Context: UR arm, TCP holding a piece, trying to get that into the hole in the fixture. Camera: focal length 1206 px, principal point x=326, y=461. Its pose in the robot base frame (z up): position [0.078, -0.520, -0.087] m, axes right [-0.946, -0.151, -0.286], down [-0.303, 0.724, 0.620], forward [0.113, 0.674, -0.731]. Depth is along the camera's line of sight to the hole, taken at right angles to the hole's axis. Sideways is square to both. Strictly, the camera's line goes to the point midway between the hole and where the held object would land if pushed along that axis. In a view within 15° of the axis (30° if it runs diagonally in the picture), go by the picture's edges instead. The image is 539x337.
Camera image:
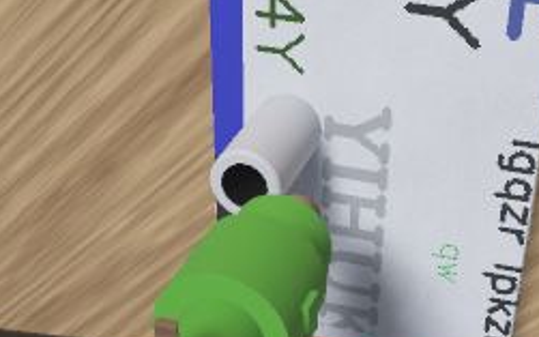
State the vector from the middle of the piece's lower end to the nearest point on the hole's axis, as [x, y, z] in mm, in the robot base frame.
[10.4, -1.1, 0.0]
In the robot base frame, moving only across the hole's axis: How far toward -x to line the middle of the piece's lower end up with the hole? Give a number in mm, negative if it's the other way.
-10
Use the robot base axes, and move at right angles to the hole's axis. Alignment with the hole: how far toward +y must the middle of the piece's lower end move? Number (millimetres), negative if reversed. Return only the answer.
-1
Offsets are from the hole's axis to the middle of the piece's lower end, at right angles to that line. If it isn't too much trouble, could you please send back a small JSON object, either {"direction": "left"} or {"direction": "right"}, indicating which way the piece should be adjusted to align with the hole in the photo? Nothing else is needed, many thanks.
{"direction": "left"}
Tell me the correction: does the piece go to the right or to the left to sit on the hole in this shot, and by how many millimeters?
To the left, 10 millimeters
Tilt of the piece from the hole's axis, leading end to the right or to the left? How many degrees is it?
0.0°
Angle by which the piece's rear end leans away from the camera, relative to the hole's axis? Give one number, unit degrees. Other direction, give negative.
0.0
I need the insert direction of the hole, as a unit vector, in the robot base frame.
[0.00, 0.00, -1.00]
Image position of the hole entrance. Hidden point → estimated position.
x=244, y=186
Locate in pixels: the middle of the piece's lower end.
x=299, y=214
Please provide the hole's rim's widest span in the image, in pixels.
48
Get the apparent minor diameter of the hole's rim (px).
39
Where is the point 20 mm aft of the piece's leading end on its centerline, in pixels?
x=260, y=275
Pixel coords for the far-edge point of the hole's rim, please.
x=233, y=202
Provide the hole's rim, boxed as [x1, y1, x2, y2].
[222, 164, 266, 207]
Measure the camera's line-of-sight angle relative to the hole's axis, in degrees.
34.0
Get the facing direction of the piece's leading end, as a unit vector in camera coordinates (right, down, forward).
[0.29, -0.62, 0.73]
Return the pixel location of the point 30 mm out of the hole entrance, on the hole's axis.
x=176, y=278
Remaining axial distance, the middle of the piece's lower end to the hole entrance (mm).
2 mm
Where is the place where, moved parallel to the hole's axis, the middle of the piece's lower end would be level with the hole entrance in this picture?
x=302, y=209
